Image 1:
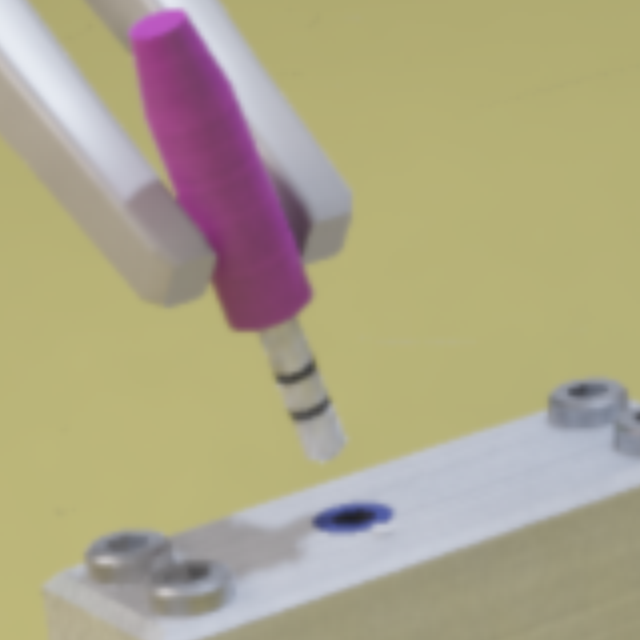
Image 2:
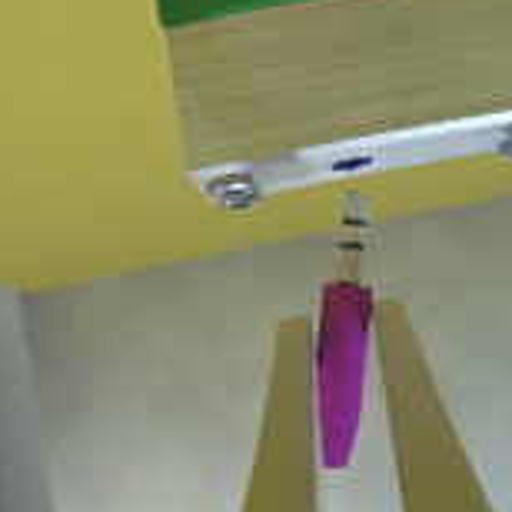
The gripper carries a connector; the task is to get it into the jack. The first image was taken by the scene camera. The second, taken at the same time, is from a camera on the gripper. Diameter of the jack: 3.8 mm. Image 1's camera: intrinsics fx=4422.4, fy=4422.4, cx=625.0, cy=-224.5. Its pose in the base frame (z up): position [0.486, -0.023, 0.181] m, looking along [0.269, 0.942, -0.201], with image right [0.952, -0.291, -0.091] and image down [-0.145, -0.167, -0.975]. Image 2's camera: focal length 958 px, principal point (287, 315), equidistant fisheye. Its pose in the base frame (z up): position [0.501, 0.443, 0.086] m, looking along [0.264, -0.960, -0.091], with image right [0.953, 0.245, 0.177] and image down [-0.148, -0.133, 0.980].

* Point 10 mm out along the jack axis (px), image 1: (340, 401)
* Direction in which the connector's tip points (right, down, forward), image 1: [0.31, 0.88, 0.35]
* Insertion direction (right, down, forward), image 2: [-0.18, -0.98, 0.09]
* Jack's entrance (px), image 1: (353, 518)
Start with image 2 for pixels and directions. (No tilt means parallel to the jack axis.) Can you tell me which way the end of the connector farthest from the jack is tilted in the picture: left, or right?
Left
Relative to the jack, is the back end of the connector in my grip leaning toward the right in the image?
No
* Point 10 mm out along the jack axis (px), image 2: (364, 227)
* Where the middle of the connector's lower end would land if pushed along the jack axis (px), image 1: (334, 511)
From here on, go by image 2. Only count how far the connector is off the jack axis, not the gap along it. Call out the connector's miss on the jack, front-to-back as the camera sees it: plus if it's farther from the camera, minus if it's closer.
-2.6 mm
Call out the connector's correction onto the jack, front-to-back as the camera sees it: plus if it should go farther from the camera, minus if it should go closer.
+2.6 mm
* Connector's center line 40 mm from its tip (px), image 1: (159, 26)
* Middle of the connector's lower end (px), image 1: (327, 452)
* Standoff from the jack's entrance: 0.51 cm
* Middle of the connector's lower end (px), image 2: (356, 192)
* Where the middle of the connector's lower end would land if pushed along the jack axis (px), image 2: (350, 159)
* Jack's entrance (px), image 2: (351, 163)
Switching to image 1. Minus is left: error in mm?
-1.5 mm
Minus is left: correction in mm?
1.5 mm
